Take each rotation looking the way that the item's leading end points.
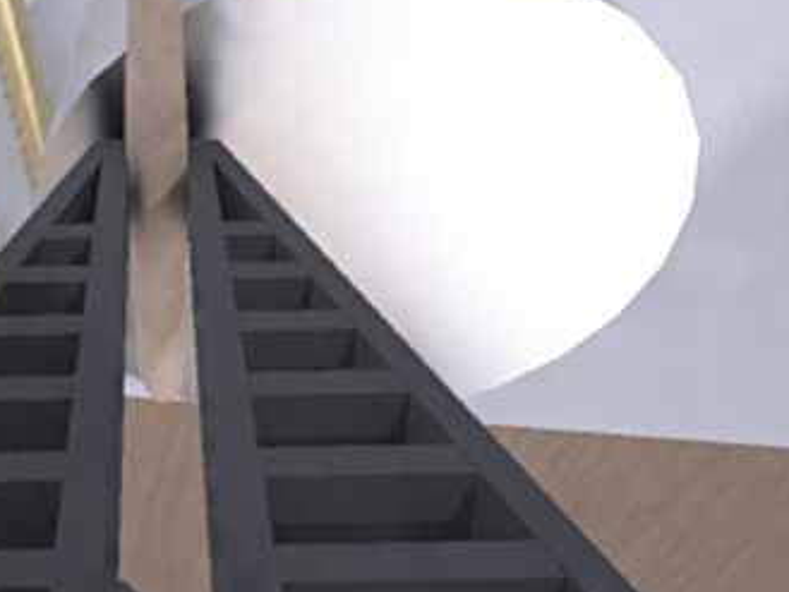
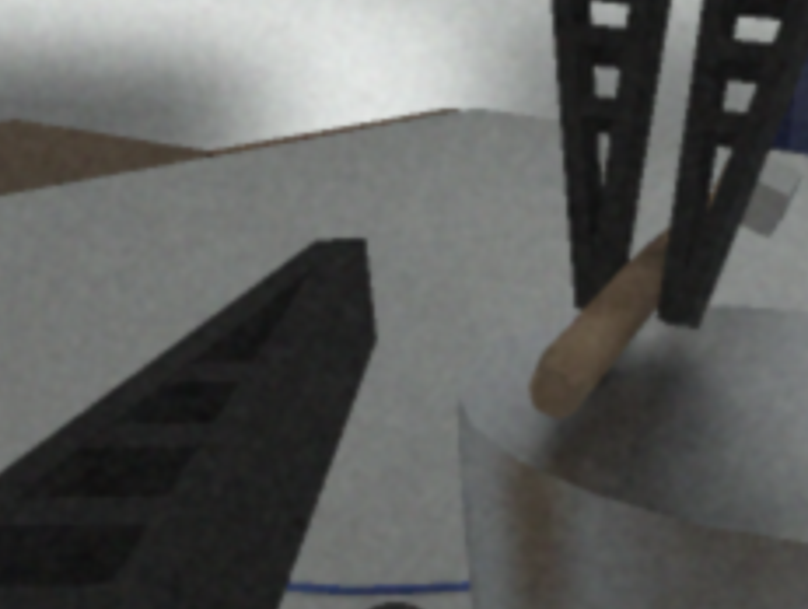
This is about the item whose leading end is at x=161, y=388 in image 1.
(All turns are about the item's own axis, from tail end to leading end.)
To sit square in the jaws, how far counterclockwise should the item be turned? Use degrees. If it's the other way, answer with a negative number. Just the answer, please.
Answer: -18

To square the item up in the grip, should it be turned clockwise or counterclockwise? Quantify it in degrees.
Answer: 18° clockwise

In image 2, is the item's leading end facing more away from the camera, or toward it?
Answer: toward
